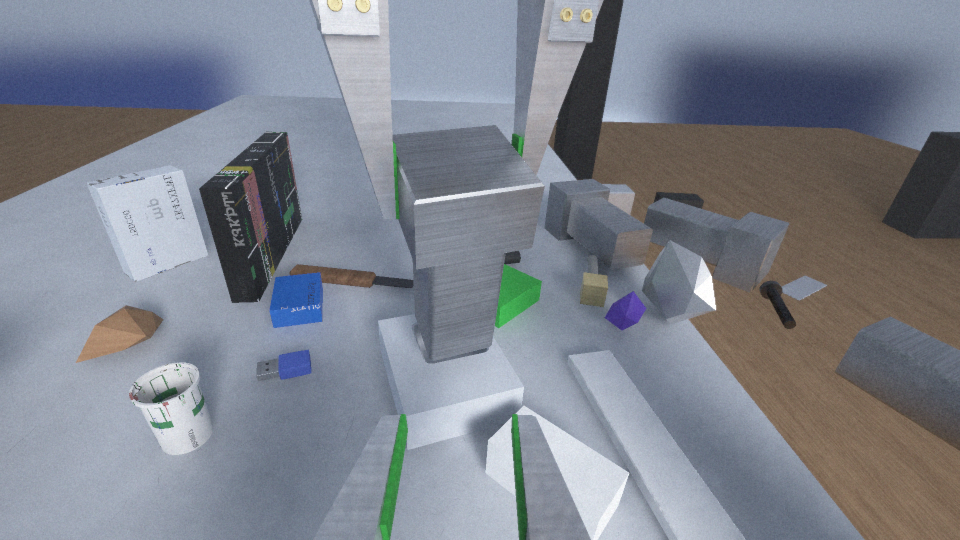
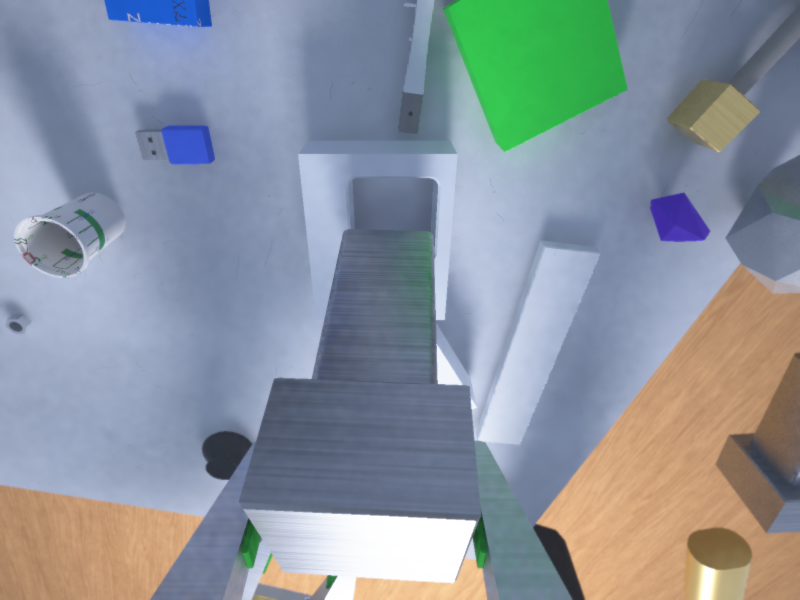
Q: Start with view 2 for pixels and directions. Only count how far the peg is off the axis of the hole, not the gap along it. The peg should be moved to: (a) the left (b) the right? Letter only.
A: b
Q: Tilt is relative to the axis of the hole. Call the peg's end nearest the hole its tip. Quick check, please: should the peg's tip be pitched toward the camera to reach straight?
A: No
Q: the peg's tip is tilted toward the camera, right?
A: yes
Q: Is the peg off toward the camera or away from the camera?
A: away from the camera
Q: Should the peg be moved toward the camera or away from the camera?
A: toward the camera
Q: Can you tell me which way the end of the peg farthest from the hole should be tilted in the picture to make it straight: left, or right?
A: Right
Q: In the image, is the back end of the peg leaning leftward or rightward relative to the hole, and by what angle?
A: Leftward, 3°
